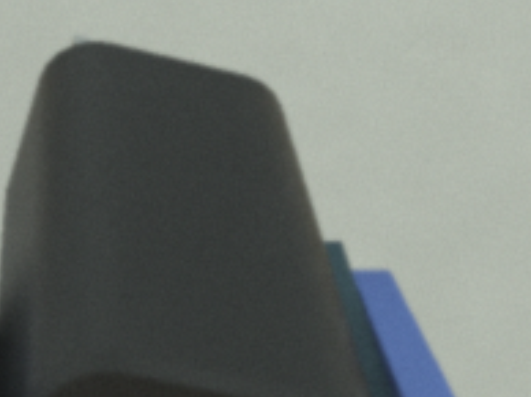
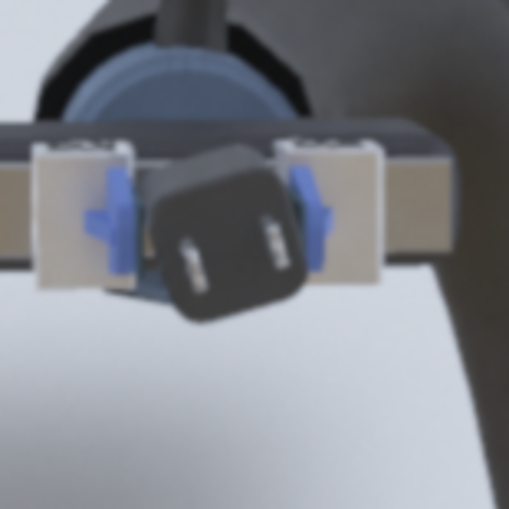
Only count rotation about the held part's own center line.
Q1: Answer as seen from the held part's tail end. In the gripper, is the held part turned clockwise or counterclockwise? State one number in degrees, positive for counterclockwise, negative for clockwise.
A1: -16

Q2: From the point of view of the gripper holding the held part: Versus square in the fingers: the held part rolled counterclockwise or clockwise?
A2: clockwise

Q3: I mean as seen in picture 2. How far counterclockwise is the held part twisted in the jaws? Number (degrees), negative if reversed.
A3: 16

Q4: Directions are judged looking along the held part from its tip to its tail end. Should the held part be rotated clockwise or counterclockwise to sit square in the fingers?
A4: clockwise
